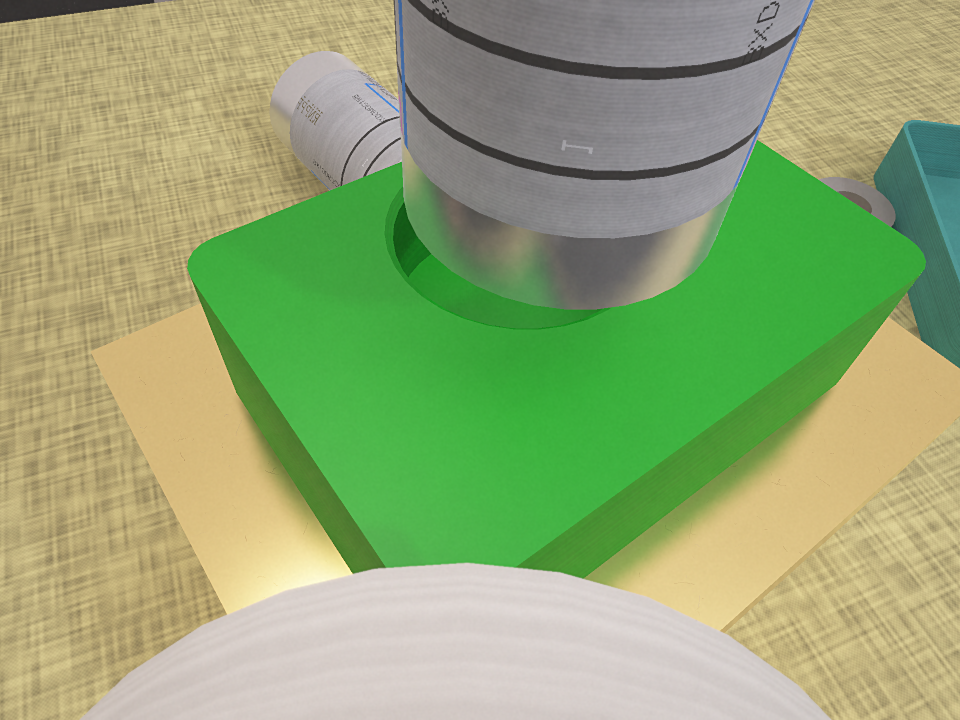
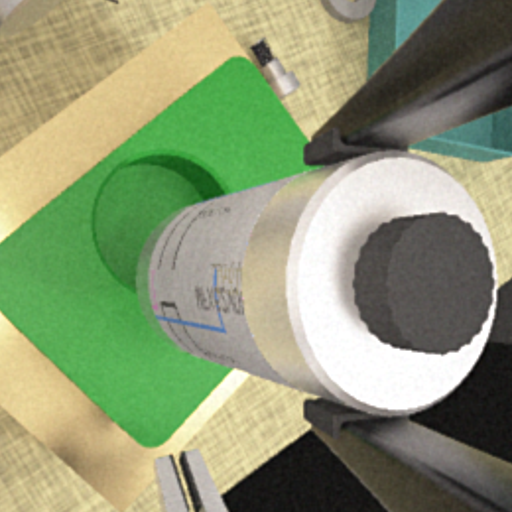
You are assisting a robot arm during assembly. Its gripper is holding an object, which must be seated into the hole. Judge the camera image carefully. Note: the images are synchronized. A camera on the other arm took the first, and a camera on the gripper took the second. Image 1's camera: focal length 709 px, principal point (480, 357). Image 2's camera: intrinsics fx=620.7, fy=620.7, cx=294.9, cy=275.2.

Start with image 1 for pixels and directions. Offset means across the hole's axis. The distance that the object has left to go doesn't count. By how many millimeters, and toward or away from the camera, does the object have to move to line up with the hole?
23.8 mm away from the camera.

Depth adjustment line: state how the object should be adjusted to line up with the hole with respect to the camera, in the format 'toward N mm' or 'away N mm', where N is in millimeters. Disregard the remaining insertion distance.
away 23.8 mm
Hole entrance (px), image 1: (517, 228)
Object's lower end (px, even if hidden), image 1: (559, 200)
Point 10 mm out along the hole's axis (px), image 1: (521, 197)
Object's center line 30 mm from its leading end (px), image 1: (583, 60)
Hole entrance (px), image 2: (170, 225)
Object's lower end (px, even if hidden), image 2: (211, 280)
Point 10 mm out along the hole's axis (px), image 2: (177, 223)
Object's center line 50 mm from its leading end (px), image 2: (265, 280)
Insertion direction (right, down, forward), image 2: [-0.49, 0.00, 0.87]
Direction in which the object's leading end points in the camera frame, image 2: [-0.49, 0.00, 0.87]
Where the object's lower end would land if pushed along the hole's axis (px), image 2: (186, 279)
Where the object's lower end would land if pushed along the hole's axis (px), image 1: (542, 300)

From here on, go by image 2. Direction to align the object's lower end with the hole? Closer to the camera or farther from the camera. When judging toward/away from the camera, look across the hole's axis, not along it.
Closer

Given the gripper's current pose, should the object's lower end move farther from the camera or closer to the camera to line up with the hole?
Closer
